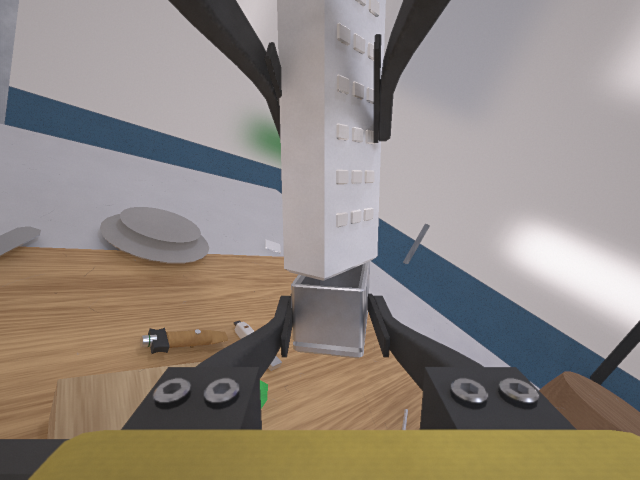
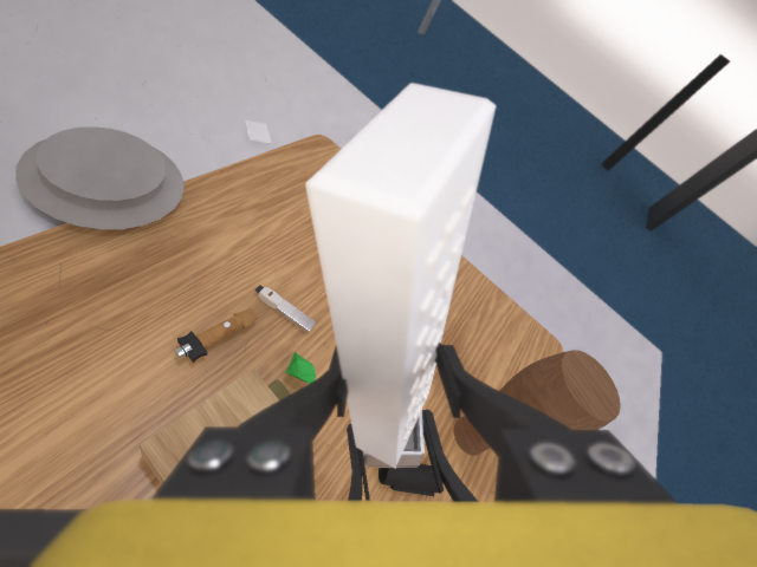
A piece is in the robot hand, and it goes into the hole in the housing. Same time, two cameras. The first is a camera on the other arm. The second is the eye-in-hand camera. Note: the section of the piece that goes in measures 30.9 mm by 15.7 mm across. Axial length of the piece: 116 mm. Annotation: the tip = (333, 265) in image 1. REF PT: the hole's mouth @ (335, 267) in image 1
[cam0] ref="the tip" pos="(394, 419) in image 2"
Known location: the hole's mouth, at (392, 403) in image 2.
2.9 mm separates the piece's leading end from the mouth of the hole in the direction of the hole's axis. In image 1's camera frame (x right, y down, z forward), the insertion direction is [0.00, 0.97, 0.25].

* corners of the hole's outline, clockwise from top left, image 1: (319, 252), (364, 254), (358, 286), (299, 282)
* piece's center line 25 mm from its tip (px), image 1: (334, 189)
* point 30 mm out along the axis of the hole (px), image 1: (336, 181)
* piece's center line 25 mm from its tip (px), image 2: (395, 393)
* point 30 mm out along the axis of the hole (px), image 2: (395, 373)
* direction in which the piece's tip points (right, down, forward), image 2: [0.01, 0.63, 0.77]
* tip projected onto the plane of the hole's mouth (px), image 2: (393, 422)
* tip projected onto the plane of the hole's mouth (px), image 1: (333, 274)
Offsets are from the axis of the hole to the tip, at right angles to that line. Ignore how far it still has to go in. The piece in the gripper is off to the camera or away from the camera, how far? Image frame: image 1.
To the camera, 7.3 mm.
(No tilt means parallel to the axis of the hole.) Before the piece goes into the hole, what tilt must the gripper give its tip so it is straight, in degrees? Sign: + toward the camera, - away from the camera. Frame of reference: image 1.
-3°
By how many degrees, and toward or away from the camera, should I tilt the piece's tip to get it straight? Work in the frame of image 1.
3 degrees, away from the camera.
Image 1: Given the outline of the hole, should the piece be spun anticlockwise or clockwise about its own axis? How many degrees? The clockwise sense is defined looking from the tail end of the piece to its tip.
27° anticlockwise
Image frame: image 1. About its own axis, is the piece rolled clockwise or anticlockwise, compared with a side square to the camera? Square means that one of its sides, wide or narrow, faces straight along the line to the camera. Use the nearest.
clockwise
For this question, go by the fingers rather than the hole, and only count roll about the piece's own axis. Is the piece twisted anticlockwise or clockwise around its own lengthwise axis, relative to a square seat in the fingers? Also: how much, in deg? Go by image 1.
27° clockwise
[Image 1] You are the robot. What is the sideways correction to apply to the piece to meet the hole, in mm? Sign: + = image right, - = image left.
+0.7 mm
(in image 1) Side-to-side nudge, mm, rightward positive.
0.7 mm
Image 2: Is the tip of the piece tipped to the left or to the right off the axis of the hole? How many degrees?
1° right
